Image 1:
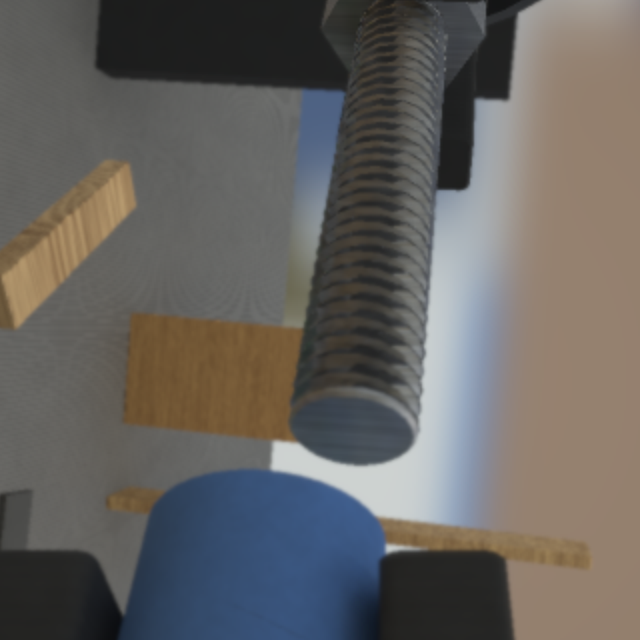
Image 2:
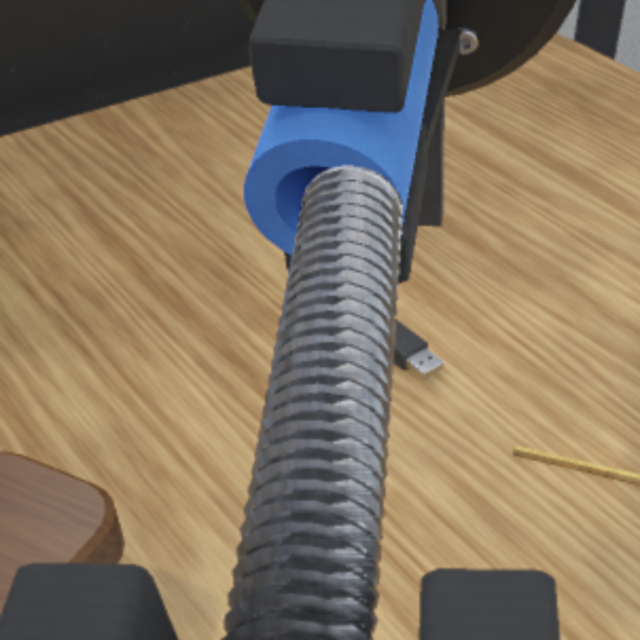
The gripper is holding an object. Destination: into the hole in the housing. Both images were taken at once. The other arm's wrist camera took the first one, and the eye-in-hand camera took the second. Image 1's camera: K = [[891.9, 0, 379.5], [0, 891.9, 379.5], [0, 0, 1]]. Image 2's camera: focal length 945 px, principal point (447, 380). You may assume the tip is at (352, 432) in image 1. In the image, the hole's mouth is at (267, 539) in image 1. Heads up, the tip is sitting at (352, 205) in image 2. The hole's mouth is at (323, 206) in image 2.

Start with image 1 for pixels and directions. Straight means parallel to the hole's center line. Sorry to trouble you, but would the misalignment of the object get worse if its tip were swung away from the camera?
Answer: Yes

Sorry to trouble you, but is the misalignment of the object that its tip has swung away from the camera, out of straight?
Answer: Yes

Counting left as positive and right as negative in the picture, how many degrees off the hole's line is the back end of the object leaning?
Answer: -2.2°

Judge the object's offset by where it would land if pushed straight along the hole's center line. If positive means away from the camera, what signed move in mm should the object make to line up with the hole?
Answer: +6.2 mm
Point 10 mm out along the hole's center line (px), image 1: (280, 448)
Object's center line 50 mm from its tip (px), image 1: (394, 94)
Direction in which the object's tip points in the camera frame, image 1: [-0.08, 0.79, -0.60]
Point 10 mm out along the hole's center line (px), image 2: (309, 259)
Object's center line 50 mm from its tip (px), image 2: (306, 582)
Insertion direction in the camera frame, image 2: [0.09, -0.76, 0.64]
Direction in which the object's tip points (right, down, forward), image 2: [0.01, -0.74, 0.68]
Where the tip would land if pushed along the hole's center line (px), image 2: (362, 164)
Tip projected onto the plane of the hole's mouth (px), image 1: (347, 507)

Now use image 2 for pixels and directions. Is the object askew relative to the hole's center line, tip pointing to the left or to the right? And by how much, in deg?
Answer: Left, 3.9°

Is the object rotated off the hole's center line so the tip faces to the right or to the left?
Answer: Left
